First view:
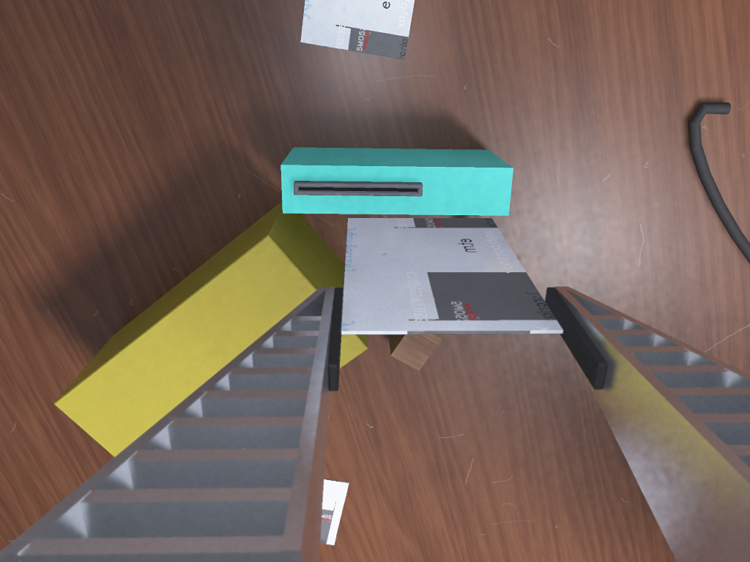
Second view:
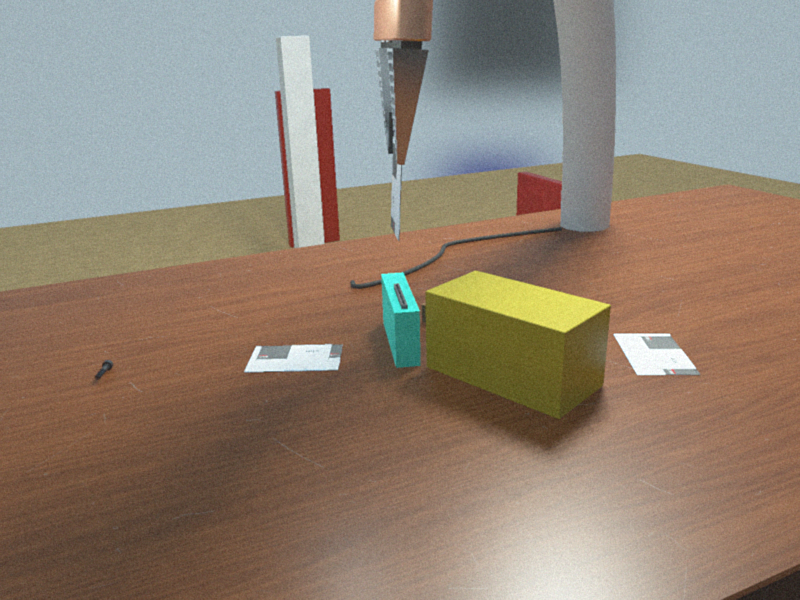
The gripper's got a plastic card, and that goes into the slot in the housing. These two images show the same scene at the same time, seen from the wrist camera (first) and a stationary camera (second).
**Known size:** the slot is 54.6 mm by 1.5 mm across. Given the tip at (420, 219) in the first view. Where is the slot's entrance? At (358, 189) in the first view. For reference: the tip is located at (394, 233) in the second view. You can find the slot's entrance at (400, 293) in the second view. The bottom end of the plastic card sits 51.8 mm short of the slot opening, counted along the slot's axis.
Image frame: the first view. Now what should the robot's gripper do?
Swing the plastic card's back end 4° up in the image, pivoting on its tip. Move the plastic card 23.3 mm left. Then push it straight in.
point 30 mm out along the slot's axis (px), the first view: (358, 205)
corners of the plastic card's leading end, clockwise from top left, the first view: (351, 217), (488, 218), (487, 220), (351, 220)
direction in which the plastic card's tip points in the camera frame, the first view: [-0.02, -0.40, 0.92]
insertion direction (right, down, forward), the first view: [-0.02, -0.34, 0.94]
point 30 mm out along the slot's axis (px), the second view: (399, 263)
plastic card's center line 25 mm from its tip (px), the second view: (395, 207)
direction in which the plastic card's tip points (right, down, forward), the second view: [-0.03, 0.93, 0.35]
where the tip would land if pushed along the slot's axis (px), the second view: (396, 285)
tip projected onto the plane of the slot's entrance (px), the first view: (409, 189)
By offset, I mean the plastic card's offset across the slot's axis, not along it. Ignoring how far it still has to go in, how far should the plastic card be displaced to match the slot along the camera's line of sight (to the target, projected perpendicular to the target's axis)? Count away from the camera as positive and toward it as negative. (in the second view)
-23.1 mm
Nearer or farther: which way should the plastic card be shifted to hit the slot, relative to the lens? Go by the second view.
Nearer
